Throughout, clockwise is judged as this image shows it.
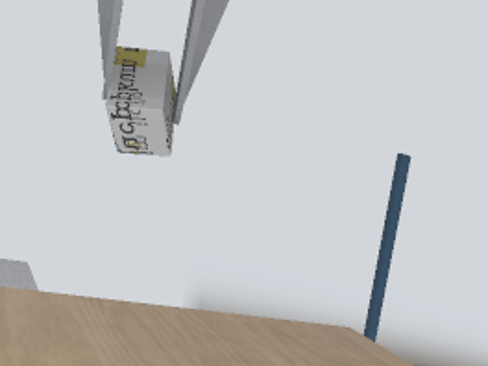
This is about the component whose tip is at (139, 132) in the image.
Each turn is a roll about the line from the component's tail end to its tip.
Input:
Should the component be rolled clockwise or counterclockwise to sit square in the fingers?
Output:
clockwise
